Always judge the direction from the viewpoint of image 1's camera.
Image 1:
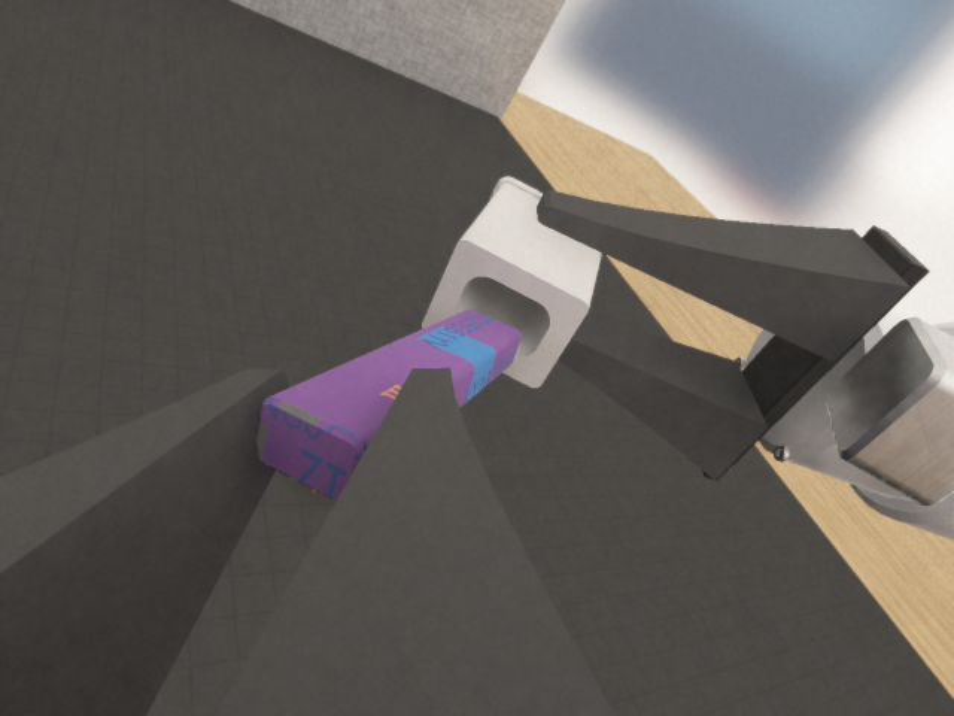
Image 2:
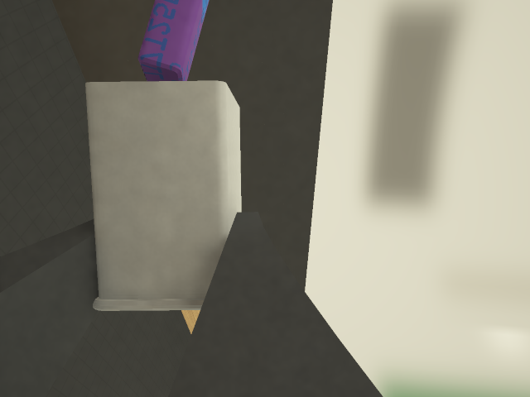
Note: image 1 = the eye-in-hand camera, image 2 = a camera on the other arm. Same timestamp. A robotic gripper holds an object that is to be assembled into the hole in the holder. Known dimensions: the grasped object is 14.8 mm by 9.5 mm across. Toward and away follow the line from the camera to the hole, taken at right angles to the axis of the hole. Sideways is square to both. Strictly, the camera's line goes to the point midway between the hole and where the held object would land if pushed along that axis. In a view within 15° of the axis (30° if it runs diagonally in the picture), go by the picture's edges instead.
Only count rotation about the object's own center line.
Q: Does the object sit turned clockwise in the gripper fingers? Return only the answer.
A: yes
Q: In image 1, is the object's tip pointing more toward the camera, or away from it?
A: away
